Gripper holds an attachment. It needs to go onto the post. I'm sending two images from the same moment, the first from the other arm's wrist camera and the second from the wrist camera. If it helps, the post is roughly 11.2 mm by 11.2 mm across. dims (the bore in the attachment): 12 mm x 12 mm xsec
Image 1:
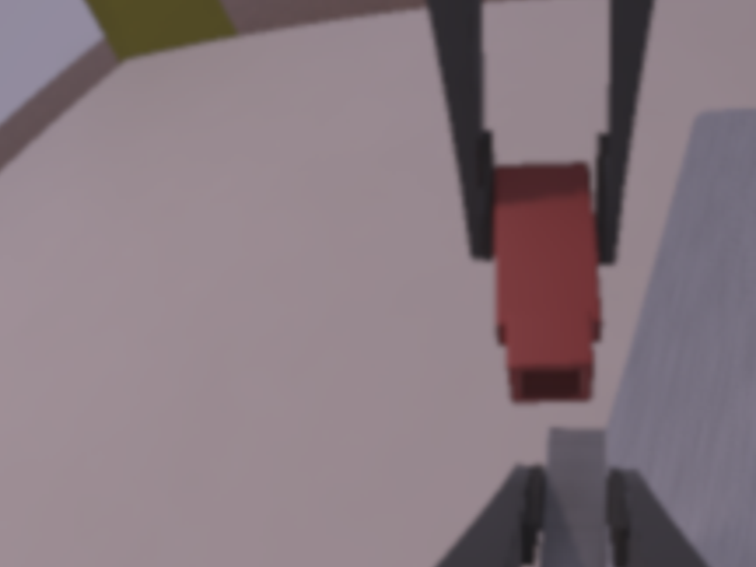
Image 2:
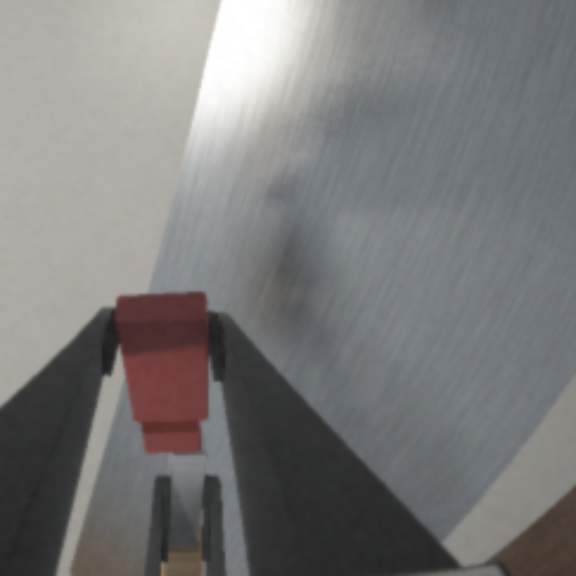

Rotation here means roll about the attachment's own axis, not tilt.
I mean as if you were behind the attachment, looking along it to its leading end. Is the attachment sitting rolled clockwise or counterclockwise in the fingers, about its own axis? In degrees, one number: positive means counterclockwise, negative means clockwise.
2
